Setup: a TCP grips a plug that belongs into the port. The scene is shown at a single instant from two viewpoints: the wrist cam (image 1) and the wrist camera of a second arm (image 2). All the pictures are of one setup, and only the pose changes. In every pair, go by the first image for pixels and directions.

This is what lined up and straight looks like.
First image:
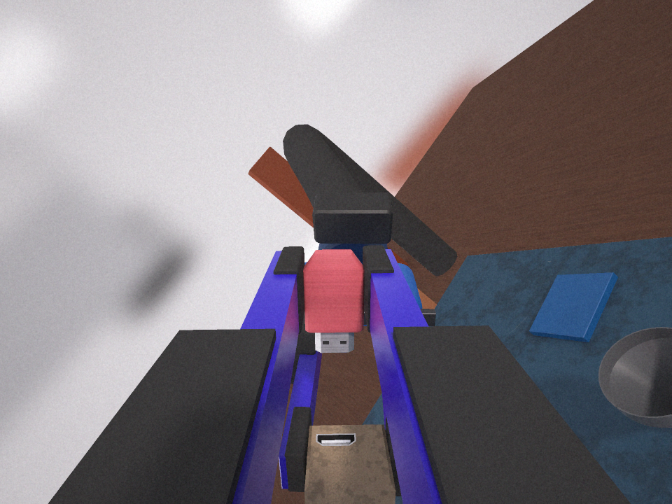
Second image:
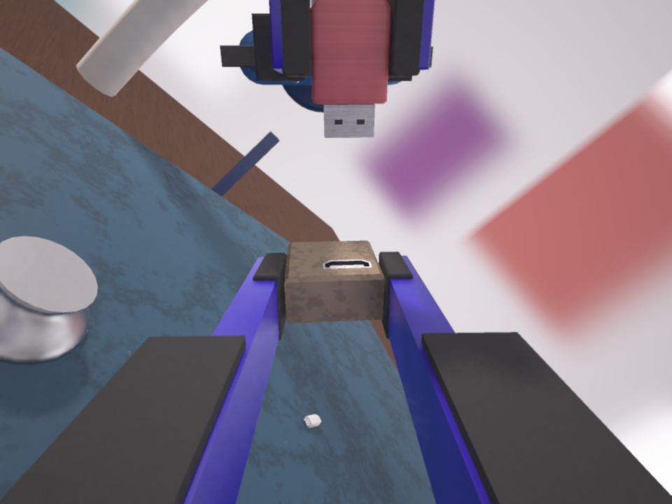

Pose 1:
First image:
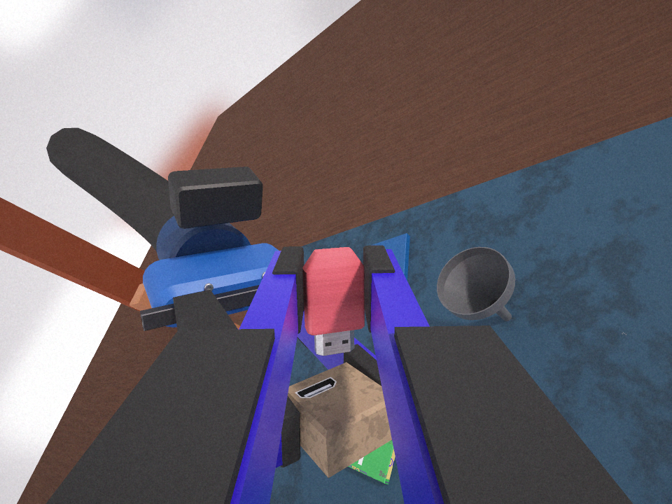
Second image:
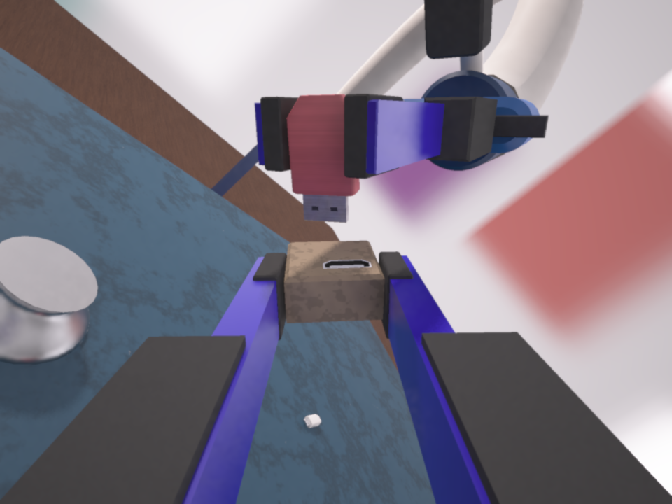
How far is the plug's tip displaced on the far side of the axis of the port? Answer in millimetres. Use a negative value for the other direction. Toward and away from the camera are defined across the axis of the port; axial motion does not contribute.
+0.3
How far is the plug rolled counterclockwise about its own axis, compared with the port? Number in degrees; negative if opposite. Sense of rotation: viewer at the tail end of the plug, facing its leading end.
-20
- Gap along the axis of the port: 14.3 mm

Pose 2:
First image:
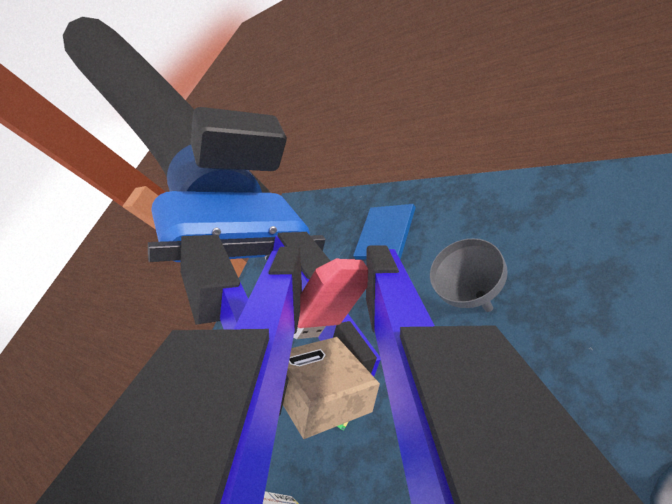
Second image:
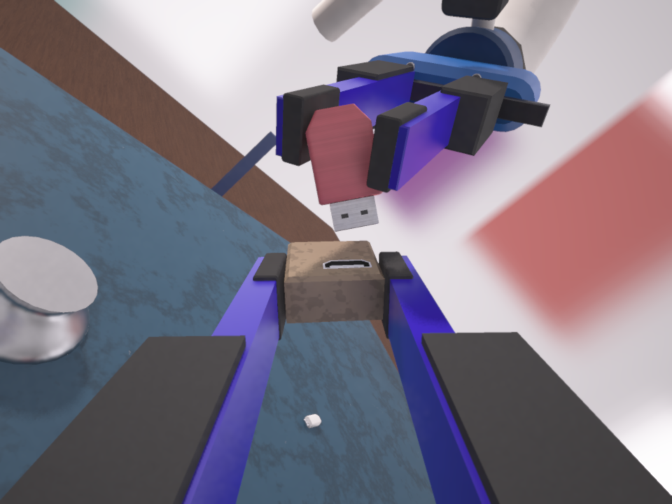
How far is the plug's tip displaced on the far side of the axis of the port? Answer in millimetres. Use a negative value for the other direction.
-1.6
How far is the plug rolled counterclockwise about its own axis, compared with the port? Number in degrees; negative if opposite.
0
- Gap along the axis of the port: 12.6 mm
